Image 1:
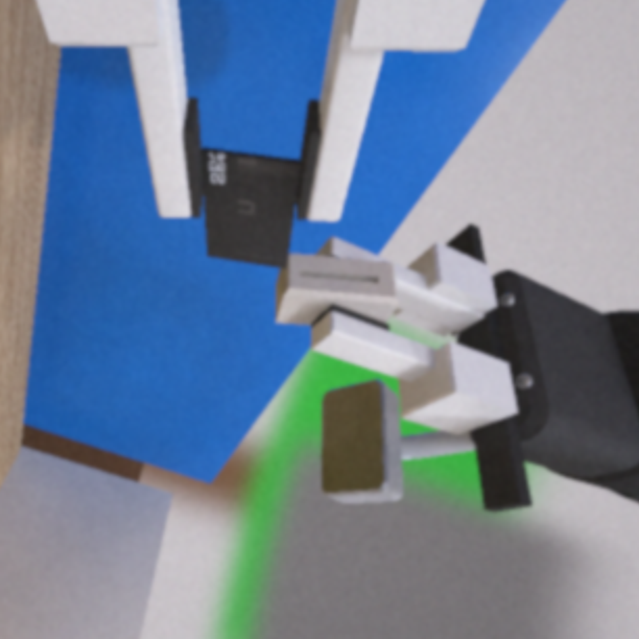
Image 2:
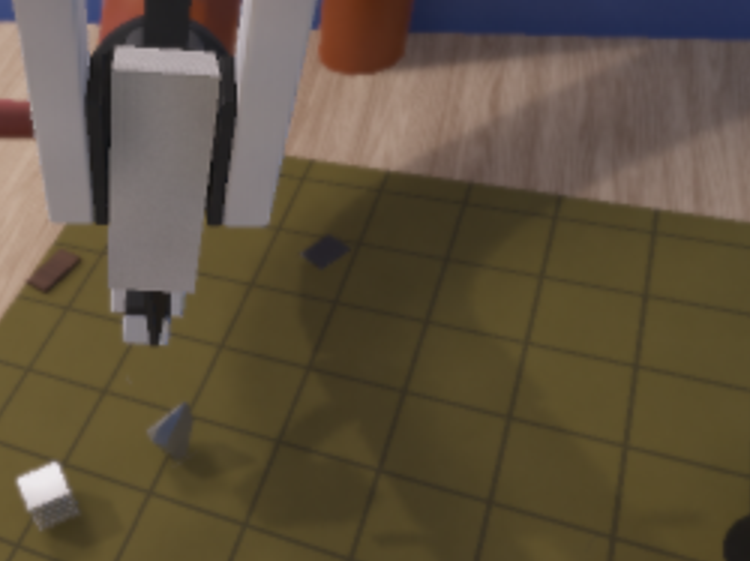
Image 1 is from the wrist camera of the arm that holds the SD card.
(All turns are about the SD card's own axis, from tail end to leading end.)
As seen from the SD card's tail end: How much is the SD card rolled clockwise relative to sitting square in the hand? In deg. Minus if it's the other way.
10
